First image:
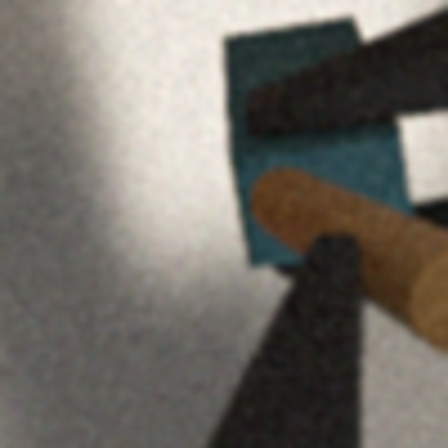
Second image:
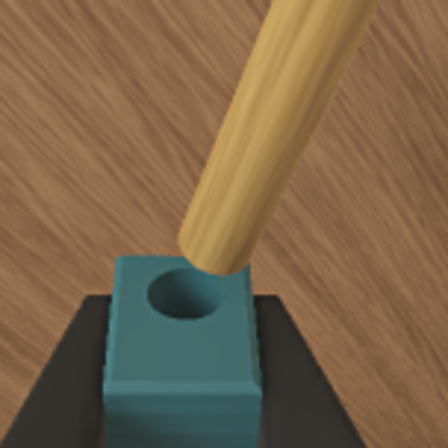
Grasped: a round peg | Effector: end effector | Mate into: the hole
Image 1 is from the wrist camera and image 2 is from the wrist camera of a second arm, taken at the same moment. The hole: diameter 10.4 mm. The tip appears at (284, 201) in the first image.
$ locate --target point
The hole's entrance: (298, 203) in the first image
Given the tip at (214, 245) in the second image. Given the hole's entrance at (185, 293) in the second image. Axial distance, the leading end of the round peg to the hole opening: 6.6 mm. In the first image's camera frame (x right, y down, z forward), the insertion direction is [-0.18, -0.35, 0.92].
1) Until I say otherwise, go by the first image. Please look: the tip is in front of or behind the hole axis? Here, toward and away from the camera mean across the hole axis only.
in front

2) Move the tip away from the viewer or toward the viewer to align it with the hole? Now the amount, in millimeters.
away, 3.7 mm

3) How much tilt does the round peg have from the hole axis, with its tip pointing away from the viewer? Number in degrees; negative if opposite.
15

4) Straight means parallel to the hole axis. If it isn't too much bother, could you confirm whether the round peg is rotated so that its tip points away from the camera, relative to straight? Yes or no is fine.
Yes

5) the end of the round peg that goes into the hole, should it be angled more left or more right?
right

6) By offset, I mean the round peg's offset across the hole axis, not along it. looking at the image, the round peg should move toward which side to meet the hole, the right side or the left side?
the right side

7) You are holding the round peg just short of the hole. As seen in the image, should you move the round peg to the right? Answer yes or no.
Yes
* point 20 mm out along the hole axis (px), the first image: (309, 264)
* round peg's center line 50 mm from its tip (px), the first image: (384, 257)
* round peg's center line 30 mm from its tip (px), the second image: (296, 65)
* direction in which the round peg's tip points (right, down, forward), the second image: [-0.27, 0.62, 0.74]
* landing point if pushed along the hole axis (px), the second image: (213, 283)
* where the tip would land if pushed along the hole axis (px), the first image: (281, 183)

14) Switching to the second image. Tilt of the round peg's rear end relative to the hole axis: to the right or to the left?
right

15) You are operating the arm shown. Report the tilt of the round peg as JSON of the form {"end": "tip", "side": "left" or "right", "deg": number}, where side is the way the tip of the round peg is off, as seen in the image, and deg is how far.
{"end": "tip", "side": "left", "deg": 15}
